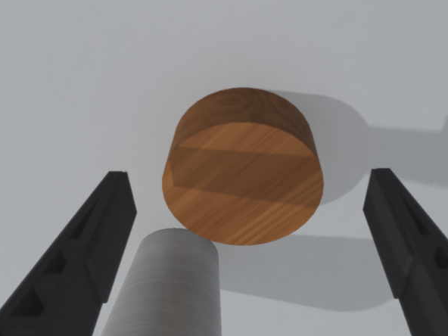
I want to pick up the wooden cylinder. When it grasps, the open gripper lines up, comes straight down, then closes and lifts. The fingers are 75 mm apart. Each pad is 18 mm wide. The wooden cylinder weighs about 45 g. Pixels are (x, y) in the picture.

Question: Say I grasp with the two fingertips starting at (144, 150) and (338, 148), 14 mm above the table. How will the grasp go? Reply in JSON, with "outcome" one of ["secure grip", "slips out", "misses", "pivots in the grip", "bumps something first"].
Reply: {"outcome": "secure grip"}
